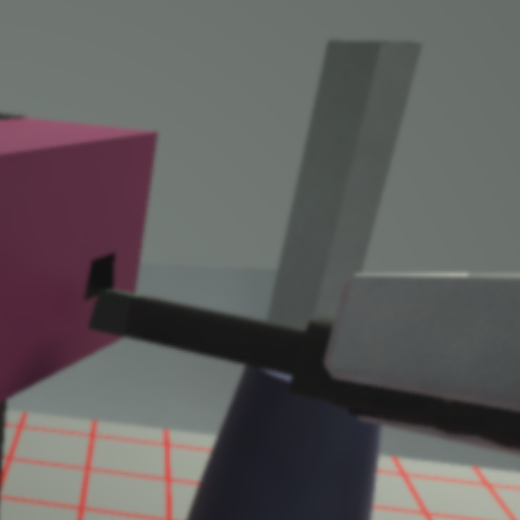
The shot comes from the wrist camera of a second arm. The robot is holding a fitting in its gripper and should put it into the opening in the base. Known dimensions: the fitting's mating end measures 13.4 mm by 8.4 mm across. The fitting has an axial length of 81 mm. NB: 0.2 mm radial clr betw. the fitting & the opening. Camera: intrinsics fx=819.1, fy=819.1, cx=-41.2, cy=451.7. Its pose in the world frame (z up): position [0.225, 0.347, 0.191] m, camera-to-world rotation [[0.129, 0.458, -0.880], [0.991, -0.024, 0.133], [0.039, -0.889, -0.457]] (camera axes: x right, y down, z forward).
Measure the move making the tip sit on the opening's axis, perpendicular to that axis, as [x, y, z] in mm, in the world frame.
[-4.5, 4.5, 5.0]

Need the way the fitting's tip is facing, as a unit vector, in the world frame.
[-0.66, -0.75, 0.00]

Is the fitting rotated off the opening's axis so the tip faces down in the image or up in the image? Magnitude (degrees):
1° down

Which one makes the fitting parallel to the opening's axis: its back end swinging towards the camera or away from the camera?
towards

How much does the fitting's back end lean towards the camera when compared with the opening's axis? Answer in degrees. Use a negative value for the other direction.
-3

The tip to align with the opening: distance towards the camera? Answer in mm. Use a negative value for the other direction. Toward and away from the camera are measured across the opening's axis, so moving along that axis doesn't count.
-5

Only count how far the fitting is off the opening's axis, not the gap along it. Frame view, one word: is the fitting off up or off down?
down

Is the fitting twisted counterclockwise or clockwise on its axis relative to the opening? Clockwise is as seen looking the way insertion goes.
clockwise

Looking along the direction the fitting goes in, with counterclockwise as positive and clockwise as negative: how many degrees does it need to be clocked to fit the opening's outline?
15°

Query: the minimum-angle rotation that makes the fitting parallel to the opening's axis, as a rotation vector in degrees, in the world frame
[0, 0, -4]

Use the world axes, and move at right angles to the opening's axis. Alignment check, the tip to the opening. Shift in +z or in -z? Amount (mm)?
5 mm +z

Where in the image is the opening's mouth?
(101, 275)

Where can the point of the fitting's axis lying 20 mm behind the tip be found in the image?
(195, 329)

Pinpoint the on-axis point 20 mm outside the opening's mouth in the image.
(187, 294)

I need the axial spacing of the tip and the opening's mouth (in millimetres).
5

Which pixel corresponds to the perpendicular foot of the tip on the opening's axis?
(120, 280)

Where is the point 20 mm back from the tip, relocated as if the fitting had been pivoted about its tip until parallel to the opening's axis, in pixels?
(192, 330)

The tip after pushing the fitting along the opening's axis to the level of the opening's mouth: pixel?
(84, 304)
